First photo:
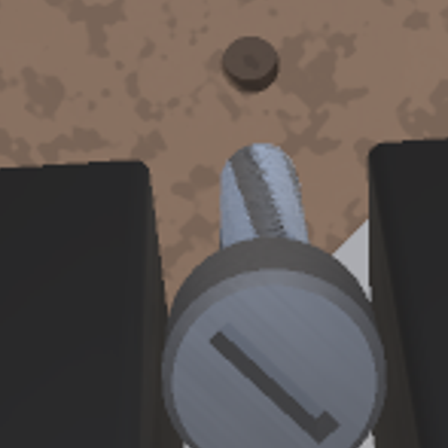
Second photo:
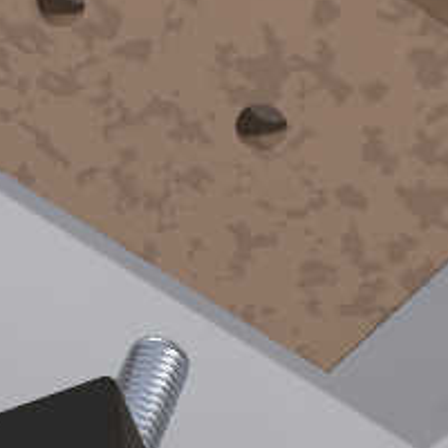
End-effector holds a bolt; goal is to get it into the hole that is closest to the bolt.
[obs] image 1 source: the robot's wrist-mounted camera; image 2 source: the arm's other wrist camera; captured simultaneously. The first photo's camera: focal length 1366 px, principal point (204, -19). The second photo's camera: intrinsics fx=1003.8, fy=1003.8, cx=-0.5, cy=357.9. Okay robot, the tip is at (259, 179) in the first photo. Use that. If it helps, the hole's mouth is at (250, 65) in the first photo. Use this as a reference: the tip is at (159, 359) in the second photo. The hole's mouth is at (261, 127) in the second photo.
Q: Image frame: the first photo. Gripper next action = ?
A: It's lined up and straight, so slide it straight in.
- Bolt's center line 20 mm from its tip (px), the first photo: (267, 293)
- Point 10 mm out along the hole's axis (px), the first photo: (251, 88)
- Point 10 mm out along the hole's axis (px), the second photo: (239, 177)
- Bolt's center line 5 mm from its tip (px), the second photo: (141, 401)
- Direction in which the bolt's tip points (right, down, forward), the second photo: [0.38, -0.64, 0.67]
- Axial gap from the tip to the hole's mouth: 37.8 mm
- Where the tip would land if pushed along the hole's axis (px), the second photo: (260, 126)
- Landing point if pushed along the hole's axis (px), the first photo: (251, 64)

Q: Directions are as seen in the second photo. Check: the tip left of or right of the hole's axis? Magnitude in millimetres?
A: 0.1 mm left
